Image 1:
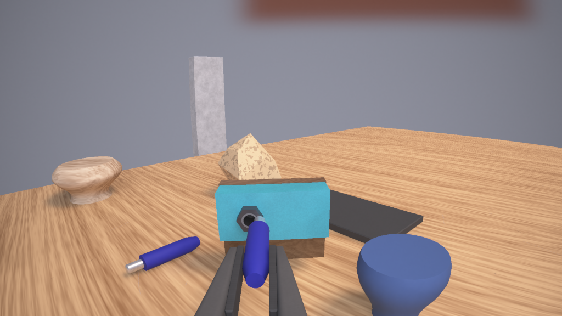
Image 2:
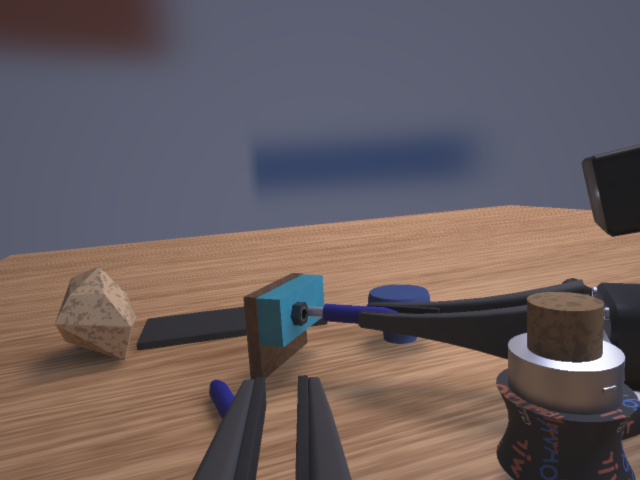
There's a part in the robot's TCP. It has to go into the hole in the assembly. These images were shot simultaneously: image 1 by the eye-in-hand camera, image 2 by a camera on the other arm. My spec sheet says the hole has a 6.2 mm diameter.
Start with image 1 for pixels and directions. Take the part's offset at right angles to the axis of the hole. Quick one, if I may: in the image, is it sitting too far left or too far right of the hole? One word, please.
right
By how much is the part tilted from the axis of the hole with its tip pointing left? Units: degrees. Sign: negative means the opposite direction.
0
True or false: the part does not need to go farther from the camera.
False
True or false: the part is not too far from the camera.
True
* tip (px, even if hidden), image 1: (259, 220)
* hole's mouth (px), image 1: (249, 220)
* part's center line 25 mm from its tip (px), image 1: (257, 244)
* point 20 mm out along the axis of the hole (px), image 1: (246, 239)
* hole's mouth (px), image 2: (303, 313)
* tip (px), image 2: (307, 311)
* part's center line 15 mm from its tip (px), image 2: (332, 312)
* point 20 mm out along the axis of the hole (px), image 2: (337, 316)
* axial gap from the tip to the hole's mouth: 0.2 mm
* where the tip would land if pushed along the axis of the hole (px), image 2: (307, 311)
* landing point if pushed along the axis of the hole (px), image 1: (259, 220)
